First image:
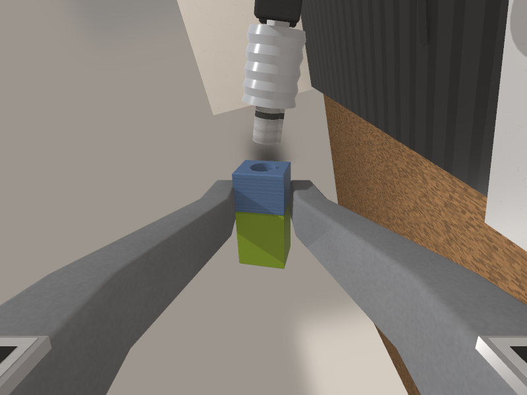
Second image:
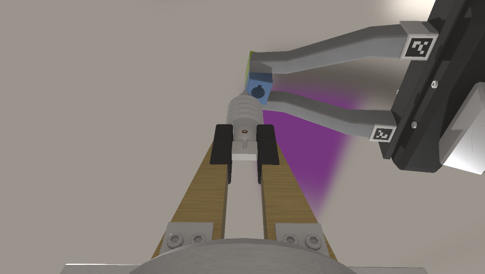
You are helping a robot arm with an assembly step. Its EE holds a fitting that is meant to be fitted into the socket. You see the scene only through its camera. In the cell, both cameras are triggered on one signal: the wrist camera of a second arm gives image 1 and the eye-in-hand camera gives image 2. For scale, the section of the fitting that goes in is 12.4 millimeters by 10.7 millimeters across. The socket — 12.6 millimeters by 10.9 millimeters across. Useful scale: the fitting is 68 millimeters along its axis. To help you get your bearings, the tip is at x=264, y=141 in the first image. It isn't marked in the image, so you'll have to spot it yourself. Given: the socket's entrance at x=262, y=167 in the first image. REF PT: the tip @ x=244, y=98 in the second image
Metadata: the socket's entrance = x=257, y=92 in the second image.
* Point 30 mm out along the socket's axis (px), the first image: x=259, y=93
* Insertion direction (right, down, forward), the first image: [0.03, 0.91, 0.42]
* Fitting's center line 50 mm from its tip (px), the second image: x=244, y=137
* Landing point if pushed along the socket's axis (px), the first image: x=265, y=159
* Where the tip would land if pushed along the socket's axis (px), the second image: x=245, y=91

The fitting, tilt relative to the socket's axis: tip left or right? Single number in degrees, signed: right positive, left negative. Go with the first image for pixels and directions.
-8

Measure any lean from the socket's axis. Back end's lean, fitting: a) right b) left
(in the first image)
a

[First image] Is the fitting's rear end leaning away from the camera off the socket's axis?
No

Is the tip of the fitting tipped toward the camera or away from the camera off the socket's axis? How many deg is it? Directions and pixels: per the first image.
Away, 2°

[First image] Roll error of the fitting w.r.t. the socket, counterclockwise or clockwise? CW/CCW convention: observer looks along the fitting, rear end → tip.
Counterclockwise
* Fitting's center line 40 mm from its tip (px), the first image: x=276, y=40
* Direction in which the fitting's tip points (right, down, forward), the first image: [-0.11, 0.89, 0.45]
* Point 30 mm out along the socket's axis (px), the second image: x=258, y=117

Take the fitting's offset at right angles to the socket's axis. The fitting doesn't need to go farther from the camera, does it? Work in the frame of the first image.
No, it doesn't.

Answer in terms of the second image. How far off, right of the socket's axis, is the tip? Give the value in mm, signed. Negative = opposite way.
-9.9

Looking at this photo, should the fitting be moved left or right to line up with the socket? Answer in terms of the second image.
It should be moved right.

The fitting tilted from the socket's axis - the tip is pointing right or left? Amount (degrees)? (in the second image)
Left, 1°
